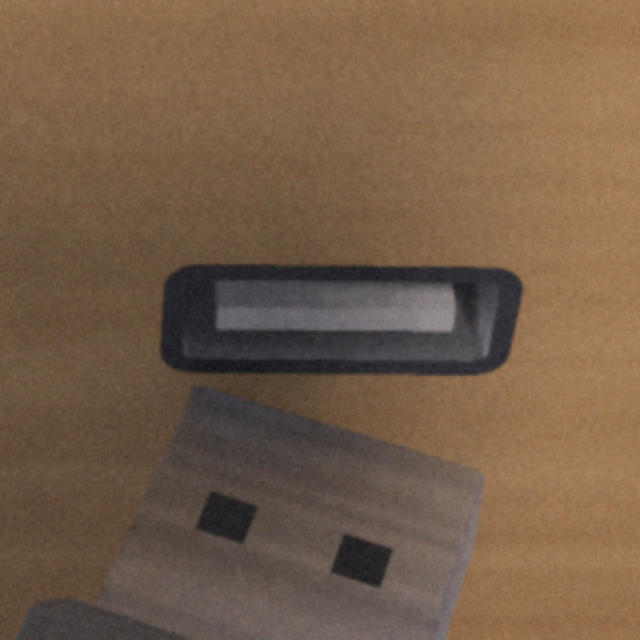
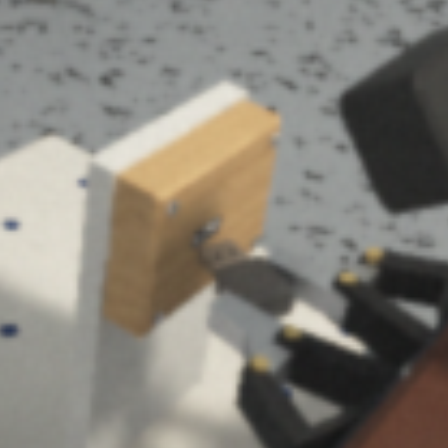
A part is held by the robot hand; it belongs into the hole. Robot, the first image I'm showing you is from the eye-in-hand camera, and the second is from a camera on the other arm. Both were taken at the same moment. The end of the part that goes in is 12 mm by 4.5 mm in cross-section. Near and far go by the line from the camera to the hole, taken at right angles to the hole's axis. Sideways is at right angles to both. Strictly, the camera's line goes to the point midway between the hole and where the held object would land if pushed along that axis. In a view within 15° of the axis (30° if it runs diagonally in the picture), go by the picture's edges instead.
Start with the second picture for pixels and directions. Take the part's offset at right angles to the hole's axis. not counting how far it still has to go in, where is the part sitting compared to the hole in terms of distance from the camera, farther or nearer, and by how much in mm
farther, 2.8 mm
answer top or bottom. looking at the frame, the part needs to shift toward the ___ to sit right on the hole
top
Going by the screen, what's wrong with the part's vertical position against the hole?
It's low
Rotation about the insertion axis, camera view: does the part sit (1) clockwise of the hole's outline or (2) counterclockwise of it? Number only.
2
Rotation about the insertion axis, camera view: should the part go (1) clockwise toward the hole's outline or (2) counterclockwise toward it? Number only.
1
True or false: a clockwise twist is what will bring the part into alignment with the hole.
True
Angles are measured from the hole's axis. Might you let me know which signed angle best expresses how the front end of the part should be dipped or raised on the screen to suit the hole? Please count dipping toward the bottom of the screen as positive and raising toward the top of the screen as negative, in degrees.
+13°
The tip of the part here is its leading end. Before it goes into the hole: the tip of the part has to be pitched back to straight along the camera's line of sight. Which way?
Toward the lens
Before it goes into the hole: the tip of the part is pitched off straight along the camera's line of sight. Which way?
Away from the lens
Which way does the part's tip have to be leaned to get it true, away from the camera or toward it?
Toward
